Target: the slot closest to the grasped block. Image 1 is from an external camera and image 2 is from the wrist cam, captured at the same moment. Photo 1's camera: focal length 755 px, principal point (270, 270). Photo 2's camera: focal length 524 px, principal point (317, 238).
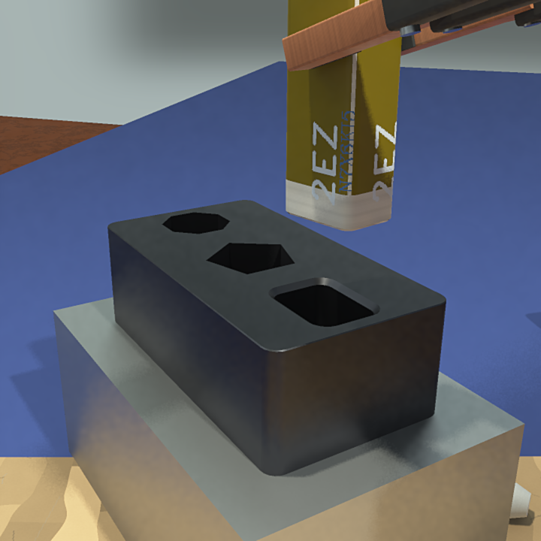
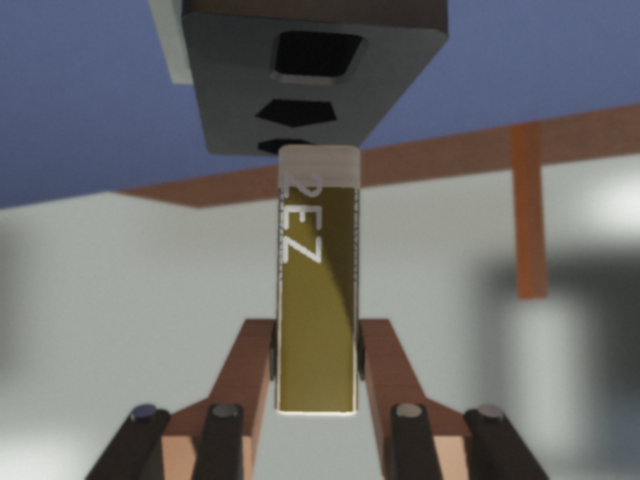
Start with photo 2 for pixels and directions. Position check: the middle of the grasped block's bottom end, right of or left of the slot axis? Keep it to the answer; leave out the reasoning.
Right
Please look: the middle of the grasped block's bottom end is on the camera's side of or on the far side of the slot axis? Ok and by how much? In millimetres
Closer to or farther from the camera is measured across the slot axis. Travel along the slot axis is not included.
Camera's side, 5.9 mm
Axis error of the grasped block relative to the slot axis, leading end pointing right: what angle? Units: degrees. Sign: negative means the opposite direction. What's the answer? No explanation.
1
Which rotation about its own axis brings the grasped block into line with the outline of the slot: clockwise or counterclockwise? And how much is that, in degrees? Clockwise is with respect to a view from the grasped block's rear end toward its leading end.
Clockwise, 9°
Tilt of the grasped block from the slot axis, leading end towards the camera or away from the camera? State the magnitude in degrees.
Towards, 2°
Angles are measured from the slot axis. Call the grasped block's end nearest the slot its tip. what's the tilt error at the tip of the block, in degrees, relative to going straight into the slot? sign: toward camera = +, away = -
+2°
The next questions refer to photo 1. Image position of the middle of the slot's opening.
(323, 300)
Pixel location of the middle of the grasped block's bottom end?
(337, 216)
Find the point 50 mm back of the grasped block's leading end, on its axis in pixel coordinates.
(343, 53)
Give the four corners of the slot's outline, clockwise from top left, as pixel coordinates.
(268, 291), (324, 277), (380, 309), (322, 326)
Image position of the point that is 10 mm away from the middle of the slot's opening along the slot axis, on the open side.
(324, 273)
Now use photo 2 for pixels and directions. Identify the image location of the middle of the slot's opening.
(315, 61)
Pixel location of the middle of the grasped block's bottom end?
(319, 157)
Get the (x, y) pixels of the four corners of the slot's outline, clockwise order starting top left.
(281, 32), (366, 38), (343, 83), (273, 79)
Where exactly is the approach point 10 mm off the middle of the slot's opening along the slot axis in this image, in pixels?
(315, 92)
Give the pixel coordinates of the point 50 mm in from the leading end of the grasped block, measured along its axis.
(317, 331)
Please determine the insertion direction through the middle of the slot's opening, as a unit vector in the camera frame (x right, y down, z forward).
[-0.01, -0.99, 0.10]
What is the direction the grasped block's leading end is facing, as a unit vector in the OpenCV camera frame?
[0.01, -1.00, 0.07]
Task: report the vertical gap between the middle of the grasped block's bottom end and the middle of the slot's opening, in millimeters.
32.0 mm
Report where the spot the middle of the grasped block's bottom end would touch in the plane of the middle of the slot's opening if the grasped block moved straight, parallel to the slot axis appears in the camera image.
(318, 52)
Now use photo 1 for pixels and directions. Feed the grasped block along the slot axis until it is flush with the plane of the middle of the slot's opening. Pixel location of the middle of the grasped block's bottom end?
(333, 306)
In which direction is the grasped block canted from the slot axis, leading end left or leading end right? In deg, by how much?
0°
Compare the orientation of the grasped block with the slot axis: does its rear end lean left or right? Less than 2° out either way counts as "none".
none
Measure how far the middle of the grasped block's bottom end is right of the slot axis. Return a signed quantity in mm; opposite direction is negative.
3.6
